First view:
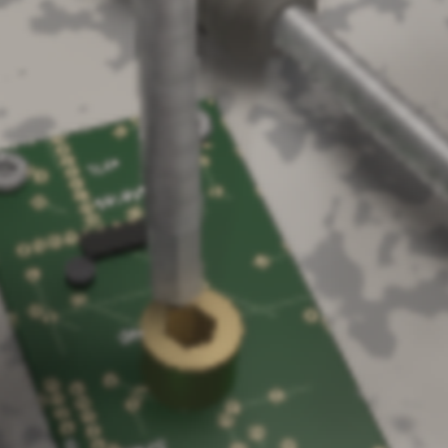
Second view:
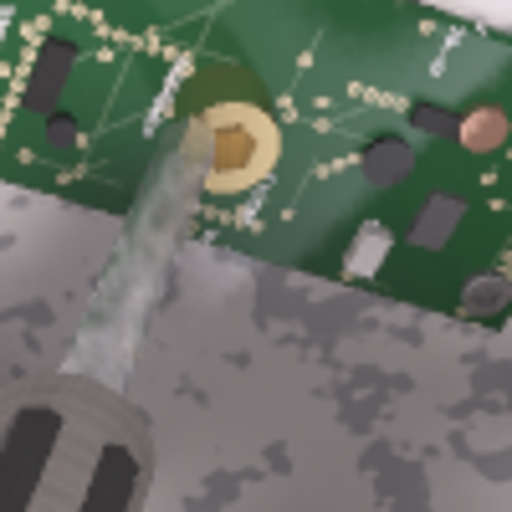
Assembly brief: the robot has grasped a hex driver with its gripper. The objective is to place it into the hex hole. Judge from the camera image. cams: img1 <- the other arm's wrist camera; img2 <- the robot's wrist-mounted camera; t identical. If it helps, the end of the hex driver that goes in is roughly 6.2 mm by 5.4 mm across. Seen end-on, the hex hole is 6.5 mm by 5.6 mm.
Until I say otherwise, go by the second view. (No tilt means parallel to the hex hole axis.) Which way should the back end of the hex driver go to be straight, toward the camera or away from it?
Away from the camera, by 10.1°.
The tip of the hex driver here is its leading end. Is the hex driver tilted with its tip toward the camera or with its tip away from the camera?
It's tilted 10.1° with its tip away from the camera.
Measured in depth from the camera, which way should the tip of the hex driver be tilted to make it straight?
Toward the camera
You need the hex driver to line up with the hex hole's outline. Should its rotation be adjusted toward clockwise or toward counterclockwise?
It should be adjusted toward clockwise.
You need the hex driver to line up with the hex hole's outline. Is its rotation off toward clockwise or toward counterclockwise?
It's off toward counterclockwise.
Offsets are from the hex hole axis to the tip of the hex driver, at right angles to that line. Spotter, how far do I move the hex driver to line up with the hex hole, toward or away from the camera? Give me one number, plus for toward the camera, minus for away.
-2.3 mm
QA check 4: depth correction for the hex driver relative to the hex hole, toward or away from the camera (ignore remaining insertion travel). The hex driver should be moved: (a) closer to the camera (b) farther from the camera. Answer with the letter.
b
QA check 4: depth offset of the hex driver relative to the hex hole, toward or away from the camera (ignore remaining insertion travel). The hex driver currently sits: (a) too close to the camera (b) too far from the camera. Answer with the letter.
a
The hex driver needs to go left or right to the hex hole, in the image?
Right
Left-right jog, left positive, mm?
-3.9 mm
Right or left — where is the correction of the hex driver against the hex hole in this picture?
Right
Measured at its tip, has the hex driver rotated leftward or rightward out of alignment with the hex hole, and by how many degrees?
Rightward, 12.3°
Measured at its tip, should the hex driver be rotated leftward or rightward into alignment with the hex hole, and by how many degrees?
Leftward, 12.3°
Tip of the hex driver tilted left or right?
Right
